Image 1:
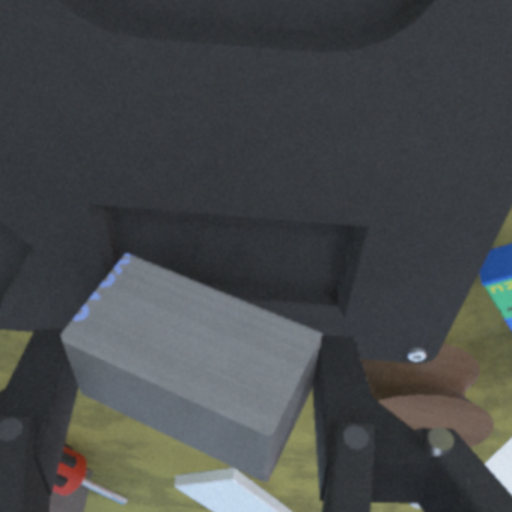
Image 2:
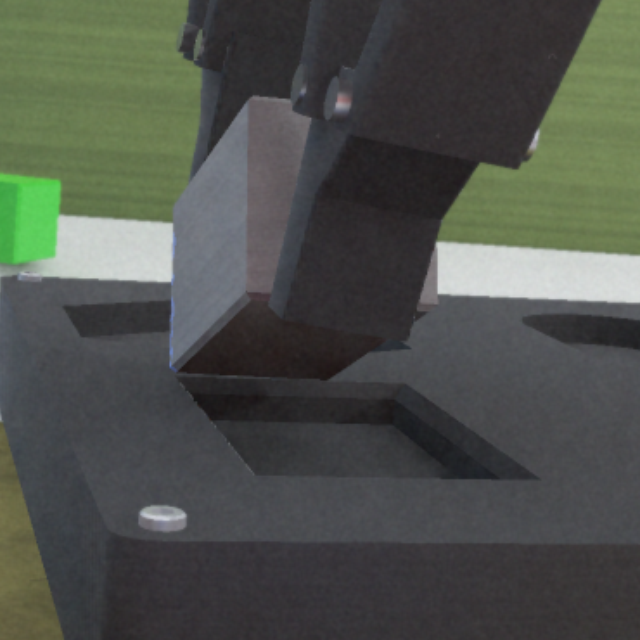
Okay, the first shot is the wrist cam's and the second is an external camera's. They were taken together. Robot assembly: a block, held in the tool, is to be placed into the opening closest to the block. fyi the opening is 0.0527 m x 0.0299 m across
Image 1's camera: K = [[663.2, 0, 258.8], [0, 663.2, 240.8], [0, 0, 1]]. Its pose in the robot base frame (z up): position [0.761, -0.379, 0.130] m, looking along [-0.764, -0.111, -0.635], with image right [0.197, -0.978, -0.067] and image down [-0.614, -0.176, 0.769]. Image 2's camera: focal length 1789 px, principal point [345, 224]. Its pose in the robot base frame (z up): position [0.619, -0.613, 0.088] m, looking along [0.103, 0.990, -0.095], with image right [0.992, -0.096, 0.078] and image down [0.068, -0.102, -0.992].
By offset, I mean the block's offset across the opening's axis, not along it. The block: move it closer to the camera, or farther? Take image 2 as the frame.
Farther
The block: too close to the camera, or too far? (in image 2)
Too close
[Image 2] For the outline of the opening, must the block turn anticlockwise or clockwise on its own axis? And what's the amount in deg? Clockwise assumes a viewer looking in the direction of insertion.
clockwise, 1 degree
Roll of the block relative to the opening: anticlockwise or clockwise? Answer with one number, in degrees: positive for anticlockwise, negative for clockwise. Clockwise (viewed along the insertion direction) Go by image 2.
1
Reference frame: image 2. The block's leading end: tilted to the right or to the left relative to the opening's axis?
right
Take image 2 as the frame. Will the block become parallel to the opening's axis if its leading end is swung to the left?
yes
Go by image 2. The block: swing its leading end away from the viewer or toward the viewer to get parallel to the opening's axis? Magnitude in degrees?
away, 21 degrees
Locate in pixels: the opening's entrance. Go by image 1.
[228, 266]
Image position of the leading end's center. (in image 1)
[222, 320]
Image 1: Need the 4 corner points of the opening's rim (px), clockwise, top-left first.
[100, 211], [357, 232], [337, 312], [118, 295]
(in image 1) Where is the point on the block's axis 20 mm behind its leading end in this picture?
[176, 394]
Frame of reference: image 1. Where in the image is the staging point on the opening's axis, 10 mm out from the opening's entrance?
[223, 303]
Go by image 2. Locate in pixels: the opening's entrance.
[340, 423]
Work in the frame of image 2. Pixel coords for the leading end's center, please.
[293, 344]
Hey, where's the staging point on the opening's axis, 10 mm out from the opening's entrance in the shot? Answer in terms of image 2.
[346, 345]
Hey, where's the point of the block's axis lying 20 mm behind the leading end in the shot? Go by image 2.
[293, 192]
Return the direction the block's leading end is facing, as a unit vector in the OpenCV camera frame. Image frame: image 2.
[0.00, 0.96, -0.27]
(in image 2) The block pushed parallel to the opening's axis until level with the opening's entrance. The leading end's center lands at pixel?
[287, 421]
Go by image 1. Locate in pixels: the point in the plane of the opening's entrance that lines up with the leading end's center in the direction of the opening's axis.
[226, 284]
